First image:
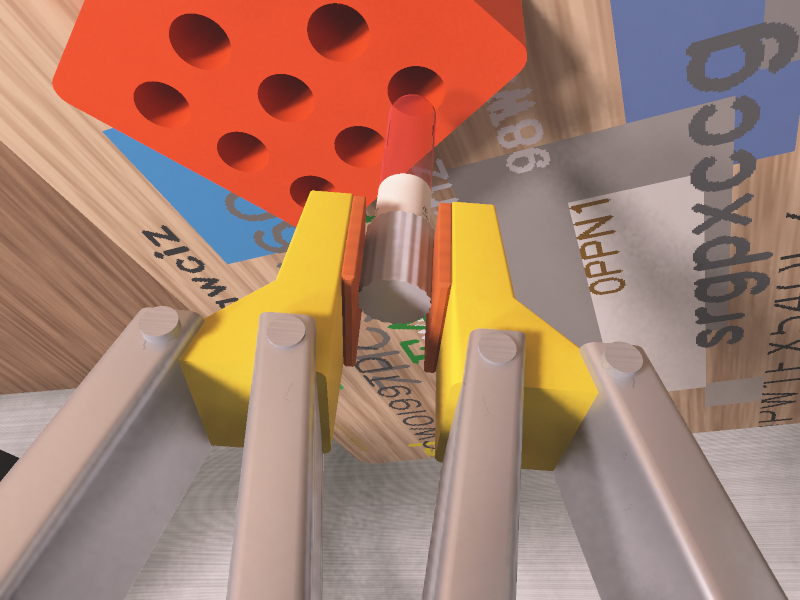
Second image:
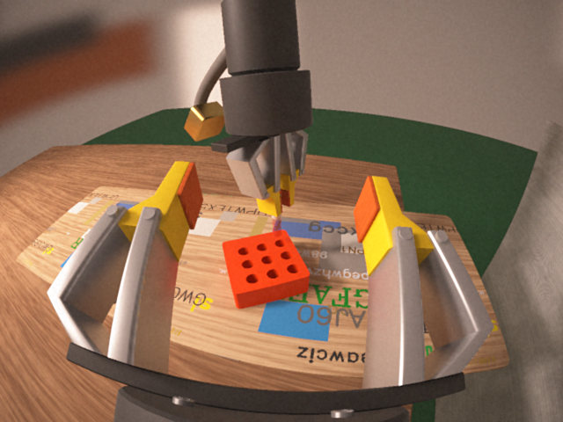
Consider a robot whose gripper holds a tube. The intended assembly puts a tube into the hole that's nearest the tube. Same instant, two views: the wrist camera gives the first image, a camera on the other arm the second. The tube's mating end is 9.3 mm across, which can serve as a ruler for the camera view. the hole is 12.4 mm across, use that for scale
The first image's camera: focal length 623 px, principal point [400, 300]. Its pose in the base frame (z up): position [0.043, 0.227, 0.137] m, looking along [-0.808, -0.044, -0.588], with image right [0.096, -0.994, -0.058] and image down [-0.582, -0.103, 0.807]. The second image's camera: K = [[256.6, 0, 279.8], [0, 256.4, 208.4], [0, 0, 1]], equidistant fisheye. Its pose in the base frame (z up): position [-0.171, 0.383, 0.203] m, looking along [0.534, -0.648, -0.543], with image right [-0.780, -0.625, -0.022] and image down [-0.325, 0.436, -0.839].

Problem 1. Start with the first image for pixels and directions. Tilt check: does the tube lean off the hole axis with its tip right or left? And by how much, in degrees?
Right, 1°
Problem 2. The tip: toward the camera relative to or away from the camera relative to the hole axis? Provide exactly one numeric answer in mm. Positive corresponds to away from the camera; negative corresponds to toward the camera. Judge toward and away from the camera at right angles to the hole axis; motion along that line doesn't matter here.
-3.3
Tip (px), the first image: [412, 112]
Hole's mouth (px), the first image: [416, 91]
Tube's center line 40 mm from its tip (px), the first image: [397, 270]
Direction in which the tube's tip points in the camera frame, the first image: [0.07, -0.81, 0.59]
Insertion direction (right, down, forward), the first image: [0.06, -0.81, 0.59]
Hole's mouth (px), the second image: [280, 243]
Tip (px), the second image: [277, 234]
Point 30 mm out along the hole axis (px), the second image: [279, 220]
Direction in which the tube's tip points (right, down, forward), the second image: [0.03, 0.83, 0.55]
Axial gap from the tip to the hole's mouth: 11.2 mm
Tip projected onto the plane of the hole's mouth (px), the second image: [277, 242]
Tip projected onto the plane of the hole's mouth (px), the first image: [415, 78]
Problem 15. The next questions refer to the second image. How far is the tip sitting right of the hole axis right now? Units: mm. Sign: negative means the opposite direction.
-2.9
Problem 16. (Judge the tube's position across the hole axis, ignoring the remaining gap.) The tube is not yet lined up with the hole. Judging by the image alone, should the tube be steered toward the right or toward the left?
Toward the right
